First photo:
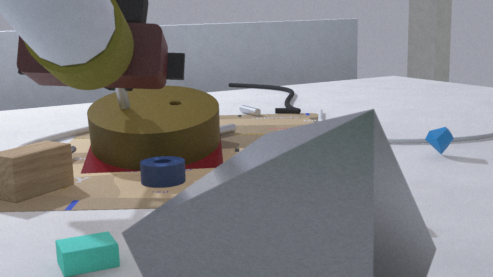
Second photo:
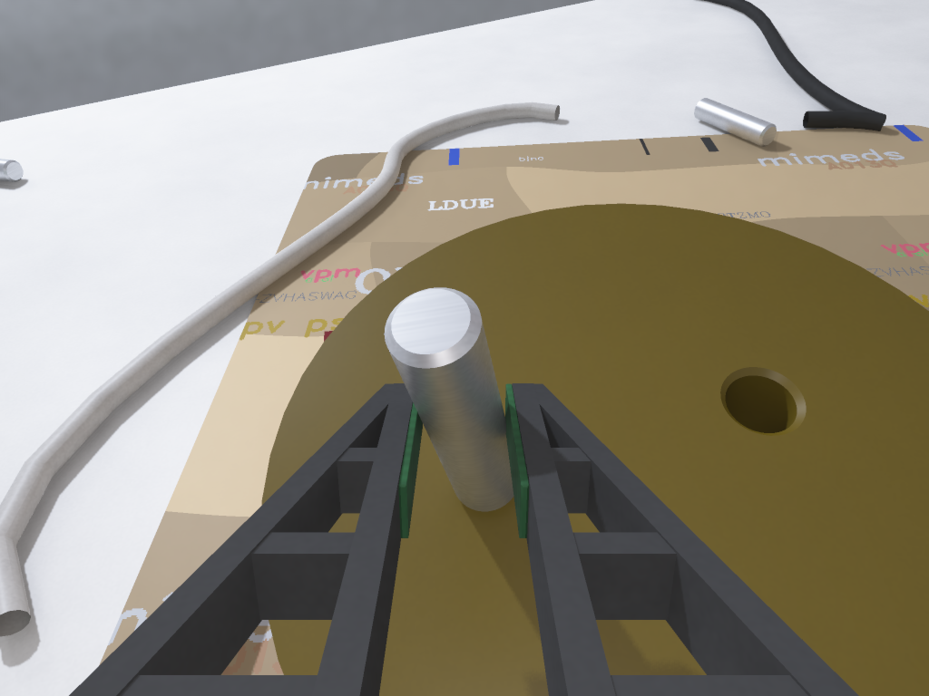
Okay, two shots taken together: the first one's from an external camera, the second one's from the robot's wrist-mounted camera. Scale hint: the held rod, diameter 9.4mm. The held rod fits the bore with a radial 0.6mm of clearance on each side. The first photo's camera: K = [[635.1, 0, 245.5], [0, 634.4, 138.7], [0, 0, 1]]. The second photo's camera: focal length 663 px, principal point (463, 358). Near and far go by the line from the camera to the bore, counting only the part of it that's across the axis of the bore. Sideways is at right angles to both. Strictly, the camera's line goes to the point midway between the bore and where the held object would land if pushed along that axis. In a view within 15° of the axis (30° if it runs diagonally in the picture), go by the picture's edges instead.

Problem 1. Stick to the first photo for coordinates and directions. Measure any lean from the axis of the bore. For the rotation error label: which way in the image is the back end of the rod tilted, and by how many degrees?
Left, 7°

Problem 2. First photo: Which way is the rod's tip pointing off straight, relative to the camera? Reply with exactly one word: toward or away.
away

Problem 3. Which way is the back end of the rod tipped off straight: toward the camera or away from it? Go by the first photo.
The back end is tipped toward the camera.

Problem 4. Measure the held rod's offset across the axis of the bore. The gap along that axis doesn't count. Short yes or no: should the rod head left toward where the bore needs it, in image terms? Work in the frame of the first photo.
No

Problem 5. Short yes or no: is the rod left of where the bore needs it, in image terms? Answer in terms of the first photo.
Yes

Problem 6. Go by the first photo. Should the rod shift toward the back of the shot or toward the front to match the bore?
Toward the back

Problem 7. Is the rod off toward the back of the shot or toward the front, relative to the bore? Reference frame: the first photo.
Toward the front
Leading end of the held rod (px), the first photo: (125, 107)
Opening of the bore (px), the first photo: (175, 102)
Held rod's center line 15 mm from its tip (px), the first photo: (121, 92)
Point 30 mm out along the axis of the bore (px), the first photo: (173, 70)
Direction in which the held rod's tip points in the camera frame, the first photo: [0.13, 0.88, 0.46]
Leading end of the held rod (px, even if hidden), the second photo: (486, 482)
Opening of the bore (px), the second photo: (762, 400)
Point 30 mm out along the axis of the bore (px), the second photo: (844, 260)
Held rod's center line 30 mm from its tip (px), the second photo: (448, 371)
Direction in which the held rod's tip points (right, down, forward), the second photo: [0.16, 0.54, 0.83]
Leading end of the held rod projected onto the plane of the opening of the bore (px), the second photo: (486, 484)
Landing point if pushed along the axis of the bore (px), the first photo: (125, 108)

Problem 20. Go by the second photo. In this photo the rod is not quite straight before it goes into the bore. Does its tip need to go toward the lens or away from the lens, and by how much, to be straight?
Toward the lens, 6°

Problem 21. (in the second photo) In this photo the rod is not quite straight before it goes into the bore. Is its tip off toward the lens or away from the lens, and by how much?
Away from the lens, 6°
